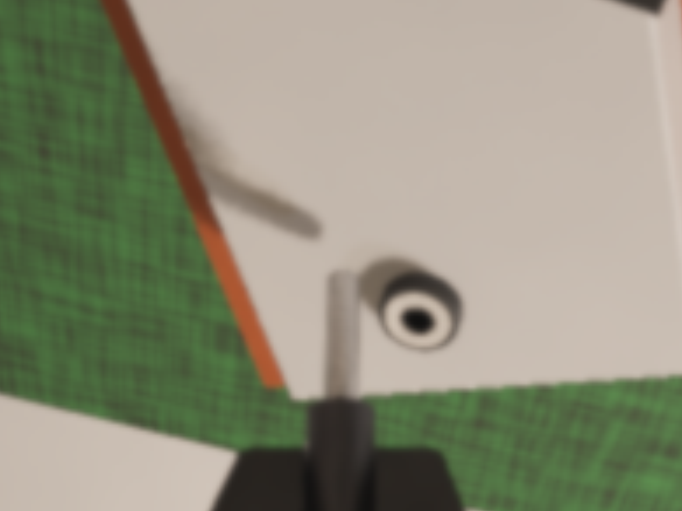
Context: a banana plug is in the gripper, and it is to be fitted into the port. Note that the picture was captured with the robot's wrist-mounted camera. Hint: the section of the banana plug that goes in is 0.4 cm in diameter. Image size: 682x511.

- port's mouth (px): (417,320)
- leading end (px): (343,276)
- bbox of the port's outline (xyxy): [399, 305, 436, 335]
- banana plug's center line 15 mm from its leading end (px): (341,390)
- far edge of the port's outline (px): (412,334)
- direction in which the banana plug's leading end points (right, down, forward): [0.00, -0.90, 0.43]
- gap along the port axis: 1.7 mm
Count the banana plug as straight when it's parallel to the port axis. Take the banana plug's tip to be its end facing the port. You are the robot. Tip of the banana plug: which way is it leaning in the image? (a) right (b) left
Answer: b
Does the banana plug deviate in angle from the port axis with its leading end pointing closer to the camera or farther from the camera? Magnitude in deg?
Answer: 14° closer
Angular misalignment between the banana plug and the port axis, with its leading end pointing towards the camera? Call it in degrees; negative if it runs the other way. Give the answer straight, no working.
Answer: 14
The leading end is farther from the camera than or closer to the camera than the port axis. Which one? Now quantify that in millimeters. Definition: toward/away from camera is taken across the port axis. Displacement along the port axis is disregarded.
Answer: 4.0 mm closer
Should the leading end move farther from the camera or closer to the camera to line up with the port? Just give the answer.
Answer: farther
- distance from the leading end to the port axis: 10.6 mm
